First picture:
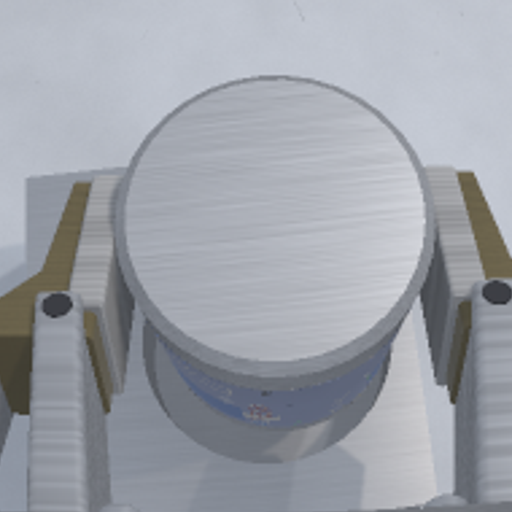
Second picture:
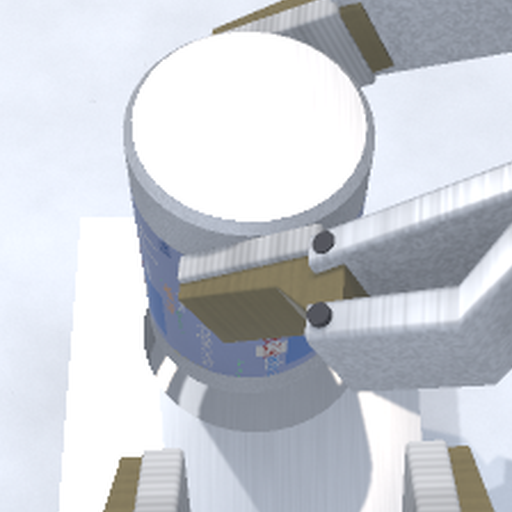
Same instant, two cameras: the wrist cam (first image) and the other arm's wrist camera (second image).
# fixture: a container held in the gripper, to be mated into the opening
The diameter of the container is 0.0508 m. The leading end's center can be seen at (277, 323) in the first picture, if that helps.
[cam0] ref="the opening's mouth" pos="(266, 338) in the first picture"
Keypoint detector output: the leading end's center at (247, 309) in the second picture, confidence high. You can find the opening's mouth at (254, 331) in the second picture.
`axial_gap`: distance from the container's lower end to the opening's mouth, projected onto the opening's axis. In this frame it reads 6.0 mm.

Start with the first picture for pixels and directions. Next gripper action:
It's lined up and straight, so guide it straight in.
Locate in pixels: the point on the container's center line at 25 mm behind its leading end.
(277, 294)
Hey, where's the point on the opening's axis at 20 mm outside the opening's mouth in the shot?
(265, 318)
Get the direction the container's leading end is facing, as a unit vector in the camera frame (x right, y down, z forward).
[0.02, 0.36, 0.93]
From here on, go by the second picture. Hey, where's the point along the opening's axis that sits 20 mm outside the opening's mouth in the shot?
(255, 290)
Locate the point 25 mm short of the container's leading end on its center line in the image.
(247, 256)
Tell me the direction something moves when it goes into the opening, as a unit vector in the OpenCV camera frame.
[-0.04, 0.36, 0.93]
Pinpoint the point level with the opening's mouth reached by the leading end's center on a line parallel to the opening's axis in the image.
(246, 321)
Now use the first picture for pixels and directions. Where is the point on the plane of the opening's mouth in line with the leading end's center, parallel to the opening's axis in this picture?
(278, 329)
